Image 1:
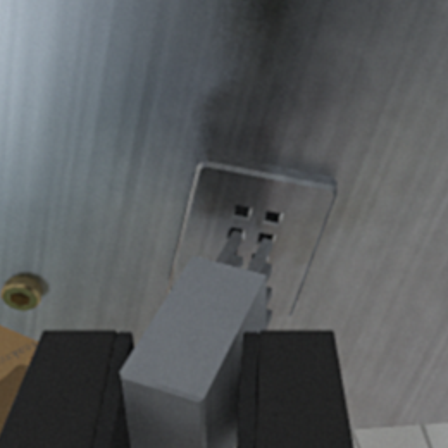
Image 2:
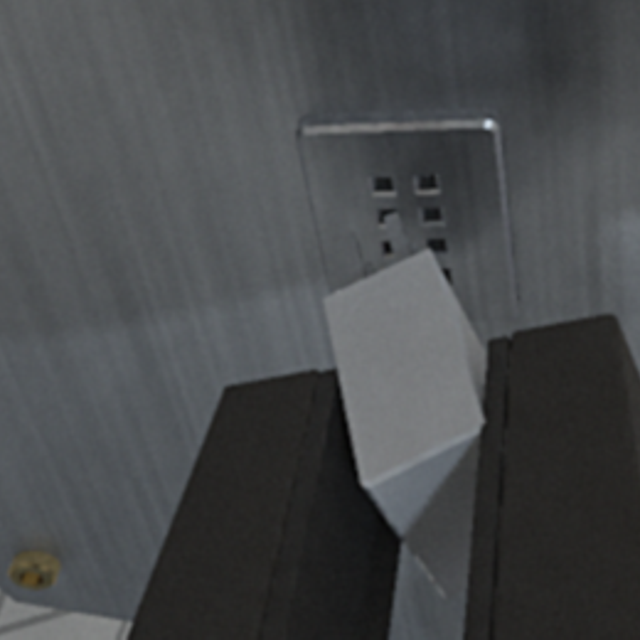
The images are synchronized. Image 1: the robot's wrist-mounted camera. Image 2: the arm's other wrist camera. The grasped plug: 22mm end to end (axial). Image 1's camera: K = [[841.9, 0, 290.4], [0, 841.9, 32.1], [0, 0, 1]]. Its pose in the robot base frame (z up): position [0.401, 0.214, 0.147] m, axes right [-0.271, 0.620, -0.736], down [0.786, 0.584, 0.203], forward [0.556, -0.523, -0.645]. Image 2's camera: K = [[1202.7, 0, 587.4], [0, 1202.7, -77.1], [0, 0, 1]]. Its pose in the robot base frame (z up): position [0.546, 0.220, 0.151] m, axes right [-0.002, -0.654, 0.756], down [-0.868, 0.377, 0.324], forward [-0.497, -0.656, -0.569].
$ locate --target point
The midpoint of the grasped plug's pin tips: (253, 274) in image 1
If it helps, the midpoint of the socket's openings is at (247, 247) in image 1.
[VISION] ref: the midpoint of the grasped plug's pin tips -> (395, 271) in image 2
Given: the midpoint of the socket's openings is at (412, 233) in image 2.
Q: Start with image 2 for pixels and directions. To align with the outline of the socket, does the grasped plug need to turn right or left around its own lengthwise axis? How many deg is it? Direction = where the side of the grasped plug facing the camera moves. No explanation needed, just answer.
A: Right, 14°
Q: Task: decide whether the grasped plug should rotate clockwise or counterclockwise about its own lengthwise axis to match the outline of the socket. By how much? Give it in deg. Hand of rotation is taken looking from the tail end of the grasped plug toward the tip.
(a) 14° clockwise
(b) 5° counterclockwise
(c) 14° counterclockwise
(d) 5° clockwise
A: a
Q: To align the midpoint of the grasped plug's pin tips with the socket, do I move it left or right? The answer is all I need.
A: Right
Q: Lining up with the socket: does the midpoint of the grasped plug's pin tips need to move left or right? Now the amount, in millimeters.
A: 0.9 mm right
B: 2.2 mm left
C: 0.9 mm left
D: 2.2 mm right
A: A
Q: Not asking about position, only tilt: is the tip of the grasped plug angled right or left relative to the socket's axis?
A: Left
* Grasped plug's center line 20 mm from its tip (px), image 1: (174, 425)
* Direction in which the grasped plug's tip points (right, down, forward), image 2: [-0.33, -0.48, 0.81]
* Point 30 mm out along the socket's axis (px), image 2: (357, 608)
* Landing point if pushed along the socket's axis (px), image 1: (255, 248)
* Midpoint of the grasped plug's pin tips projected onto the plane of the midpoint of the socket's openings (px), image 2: (401, 234)
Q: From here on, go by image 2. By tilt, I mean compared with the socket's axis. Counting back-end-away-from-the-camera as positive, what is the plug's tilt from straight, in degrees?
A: -5 degrees
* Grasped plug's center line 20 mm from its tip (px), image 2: (457, 493)
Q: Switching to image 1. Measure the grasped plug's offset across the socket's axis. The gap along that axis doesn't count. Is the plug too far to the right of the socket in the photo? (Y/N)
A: Y
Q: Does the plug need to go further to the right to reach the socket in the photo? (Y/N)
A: N
